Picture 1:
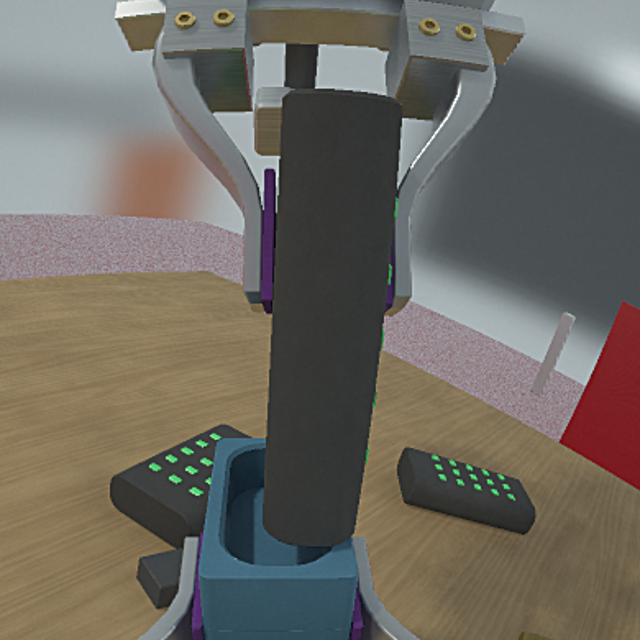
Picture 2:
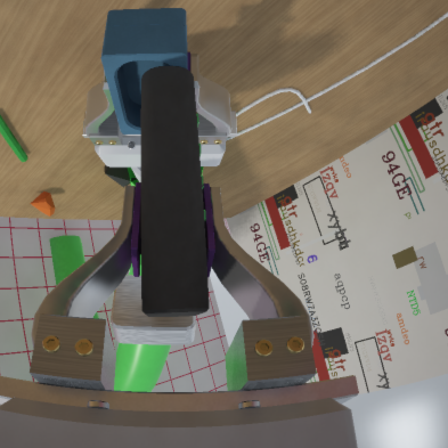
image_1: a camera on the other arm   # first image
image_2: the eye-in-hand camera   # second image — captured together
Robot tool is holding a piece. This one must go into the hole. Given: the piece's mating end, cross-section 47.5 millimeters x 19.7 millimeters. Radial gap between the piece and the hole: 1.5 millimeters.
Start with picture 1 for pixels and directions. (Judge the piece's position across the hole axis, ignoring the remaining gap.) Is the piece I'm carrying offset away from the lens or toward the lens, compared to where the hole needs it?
It's offset away from the lens.
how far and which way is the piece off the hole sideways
7 mm right
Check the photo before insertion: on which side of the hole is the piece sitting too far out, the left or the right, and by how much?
The right, 7 mm
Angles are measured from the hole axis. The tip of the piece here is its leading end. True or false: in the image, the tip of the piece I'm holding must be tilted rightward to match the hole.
True
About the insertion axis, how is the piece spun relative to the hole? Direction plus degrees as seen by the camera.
CW 3°
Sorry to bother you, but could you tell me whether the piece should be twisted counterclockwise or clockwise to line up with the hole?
Counterclockwise
